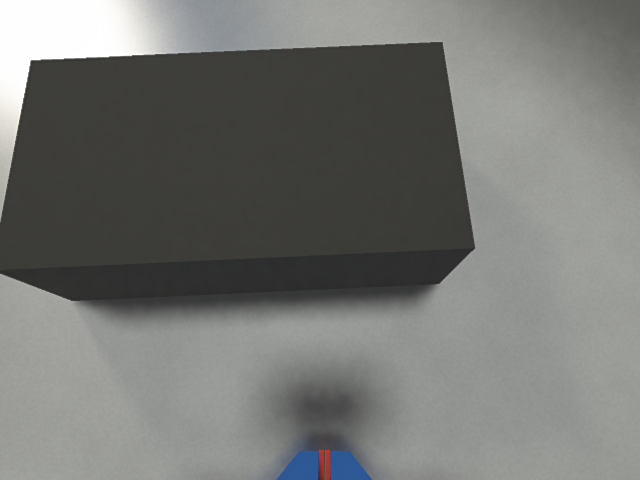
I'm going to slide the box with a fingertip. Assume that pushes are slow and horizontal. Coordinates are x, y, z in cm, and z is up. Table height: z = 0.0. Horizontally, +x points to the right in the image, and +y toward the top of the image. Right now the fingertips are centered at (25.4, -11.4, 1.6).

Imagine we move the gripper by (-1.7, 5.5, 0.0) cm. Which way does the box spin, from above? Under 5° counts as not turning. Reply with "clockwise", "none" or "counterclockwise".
none

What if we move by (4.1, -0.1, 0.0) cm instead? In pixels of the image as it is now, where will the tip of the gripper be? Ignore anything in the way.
(516, 463)

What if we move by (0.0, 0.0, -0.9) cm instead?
(324, 453)
